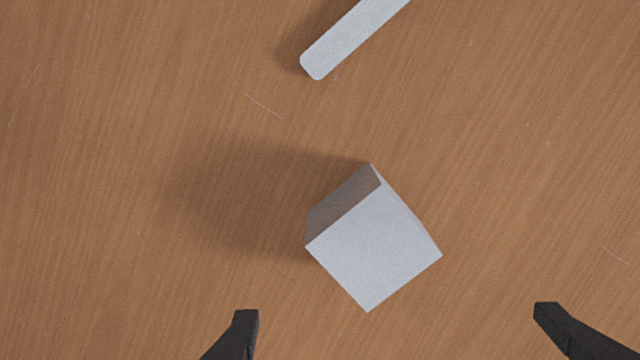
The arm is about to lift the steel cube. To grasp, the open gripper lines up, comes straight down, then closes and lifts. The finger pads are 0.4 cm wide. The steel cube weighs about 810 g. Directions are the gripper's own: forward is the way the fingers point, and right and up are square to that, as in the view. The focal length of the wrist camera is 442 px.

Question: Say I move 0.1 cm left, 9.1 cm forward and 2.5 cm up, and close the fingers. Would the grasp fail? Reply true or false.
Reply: true

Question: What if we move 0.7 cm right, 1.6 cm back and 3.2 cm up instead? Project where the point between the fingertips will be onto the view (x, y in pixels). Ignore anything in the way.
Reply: (430, 250)

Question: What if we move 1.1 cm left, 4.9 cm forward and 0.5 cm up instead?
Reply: (353, 245)
